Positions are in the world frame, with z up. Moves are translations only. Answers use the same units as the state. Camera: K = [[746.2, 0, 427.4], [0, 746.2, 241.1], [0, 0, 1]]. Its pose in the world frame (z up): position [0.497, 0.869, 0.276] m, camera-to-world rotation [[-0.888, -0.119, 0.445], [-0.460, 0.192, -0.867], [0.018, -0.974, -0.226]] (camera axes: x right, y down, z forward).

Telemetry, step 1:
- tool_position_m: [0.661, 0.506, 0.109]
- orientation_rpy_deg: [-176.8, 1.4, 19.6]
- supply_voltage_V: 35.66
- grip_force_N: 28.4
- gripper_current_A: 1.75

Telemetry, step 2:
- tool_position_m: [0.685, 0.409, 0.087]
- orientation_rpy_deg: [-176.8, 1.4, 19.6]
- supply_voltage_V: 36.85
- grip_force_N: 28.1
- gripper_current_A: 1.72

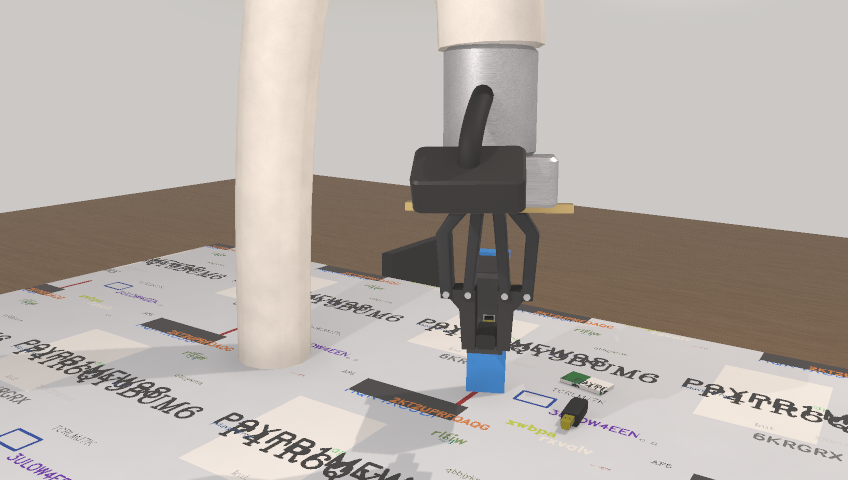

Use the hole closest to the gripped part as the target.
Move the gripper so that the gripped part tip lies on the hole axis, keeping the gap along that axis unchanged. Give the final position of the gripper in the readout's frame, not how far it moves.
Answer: [0.686, 0.409, 0.087]
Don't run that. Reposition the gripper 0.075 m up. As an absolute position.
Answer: [0.685, 0.409, 0.162]
